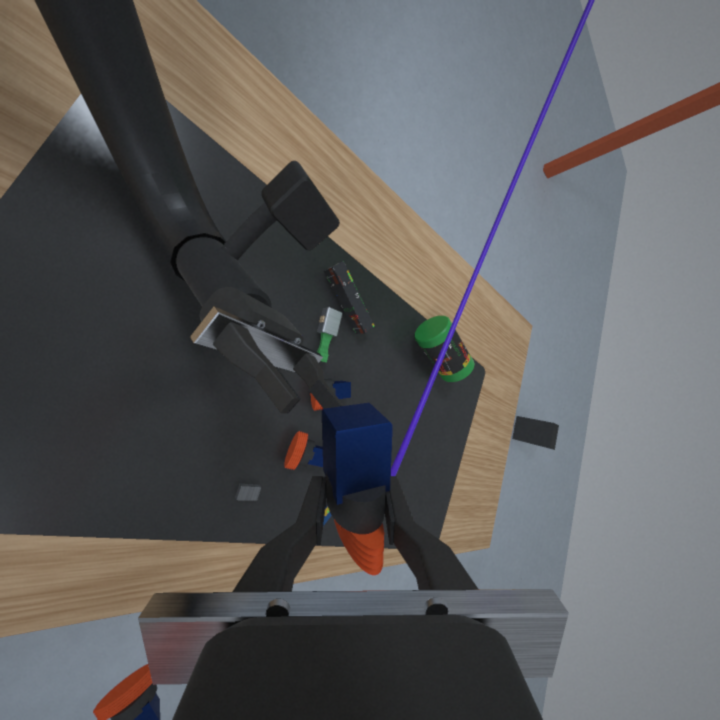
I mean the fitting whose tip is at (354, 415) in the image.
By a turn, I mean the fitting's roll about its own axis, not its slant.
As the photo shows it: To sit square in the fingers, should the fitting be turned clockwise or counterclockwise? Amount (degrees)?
19 degrees clockwise
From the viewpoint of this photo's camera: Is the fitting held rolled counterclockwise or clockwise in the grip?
Counterclockwise
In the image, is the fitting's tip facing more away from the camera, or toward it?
Toward
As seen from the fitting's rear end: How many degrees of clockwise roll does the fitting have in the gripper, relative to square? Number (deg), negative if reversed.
19
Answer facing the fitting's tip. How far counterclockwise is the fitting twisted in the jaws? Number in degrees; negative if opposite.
19
